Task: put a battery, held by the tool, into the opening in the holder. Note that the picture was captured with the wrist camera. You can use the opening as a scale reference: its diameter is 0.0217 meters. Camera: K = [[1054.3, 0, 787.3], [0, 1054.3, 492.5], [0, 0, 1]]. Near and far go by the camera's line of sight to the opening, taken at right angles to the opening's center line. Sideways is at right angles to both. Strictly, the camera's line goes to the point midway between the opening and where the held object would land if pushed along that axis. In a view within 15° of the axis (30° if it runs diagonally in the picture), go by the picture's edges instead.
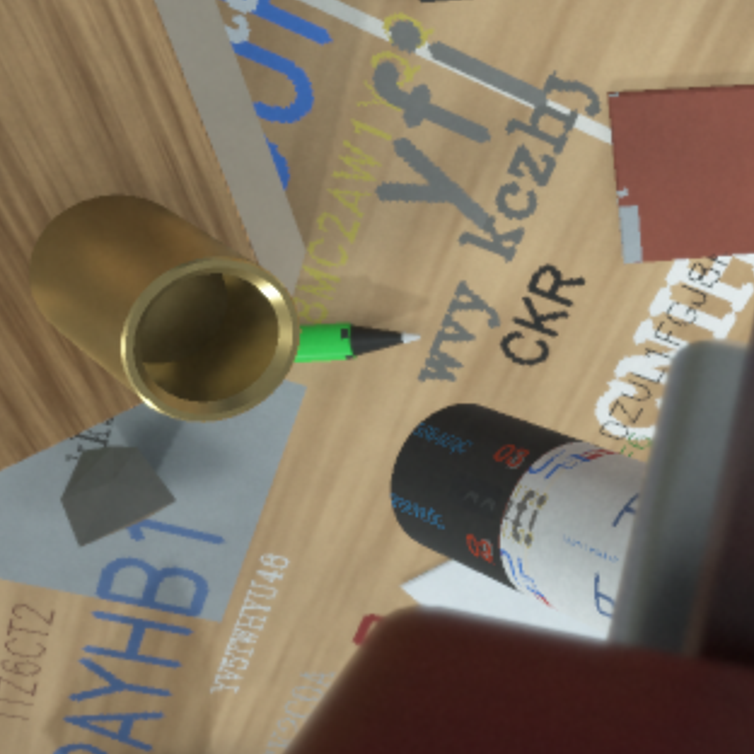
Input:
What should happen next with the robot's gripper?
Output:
Swing the battery's back end 8° down in the image and 6° farther from the camera, pivoting on its tip. Shift the battery 3.9 mm down in the image and 5.0 mm closer to the camera. Then guide it straight in.
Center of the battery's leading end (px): (455, 476)
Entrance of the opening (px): (217, 342)
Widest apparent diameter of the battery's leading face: 151 px
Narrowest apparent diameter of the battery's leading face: 119 px
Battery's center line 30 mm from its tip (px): (606, 538)
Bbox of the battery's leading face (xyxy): [388, 403, 515, 548]
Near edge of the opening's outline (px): (161, 304)
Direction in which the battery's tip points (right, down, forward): [-0.79, -0.26, 0.55]
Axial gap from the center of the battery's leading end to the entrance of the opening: 53.6 mm
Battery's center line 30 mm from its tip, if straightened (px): (601, 575)
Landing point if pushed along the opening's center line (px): (256, 340)
